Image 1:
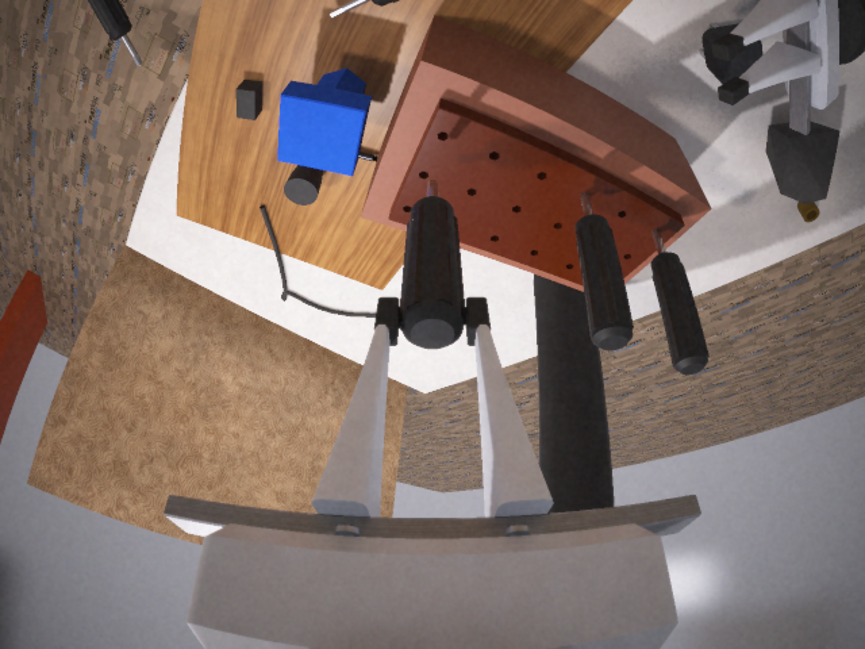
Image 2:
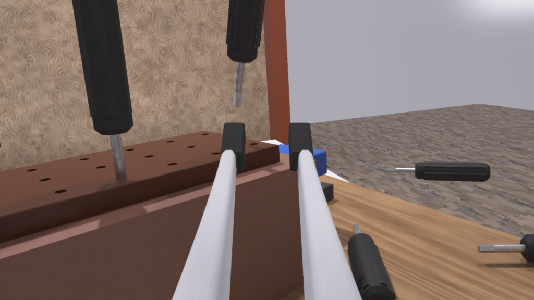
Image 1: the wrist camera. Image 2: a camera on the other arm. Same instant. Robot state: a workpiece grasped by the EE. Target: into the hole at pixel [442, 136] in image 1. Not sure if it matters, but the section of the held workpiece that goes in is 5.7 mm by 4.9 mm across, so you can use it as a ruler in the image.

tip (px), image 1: (432, 183)
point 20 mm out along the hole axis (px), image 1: (440, 157)
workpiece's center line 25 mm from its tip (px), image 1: (432, 206)
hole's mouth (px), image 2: (253, 144)
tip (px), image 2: (237, 105)
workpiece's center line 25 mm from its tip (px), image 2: (240, 69)
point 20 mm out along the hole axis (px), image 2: (251, 114)
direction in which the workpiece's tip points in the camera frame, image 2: [-0.12, 0.91, 0.41]
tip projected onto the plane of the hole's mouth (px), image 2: (240, 142)
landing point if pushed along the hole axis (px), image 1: (436, 155)

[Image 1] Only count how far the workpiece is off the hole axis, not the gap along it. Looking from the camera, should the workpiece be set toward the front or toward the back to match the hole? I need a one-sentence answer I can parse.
It should be set toward the front.

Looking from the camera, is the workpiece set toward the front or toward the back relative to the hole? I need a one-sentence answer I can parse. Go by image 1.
It is set toward the back.

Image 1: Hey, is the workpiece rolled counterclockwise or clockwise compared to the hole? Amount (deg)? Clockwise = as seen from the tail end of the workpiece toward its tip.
Unclear from this view: probably between 7° counterclockwise and 41° counterclockwise. A closer look or another angle would help.

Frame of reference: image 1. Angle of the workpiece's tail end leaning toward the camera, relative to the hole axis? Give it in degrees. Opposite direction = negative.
14

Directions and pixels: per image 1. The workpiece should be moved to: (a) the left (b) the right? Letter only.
b

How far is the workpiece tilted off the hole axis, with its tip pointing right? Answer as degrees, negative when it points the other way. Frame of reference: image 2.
-10

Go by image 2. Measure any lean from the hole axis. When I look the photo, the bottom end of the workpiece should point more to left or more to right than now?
right

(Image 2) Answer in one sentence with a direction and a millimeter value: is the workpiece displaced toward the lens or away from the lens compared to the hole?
It is displaced 9.9 mm away from the lens.

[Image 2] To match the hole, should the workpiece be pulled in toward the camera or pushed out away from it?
Pulled in
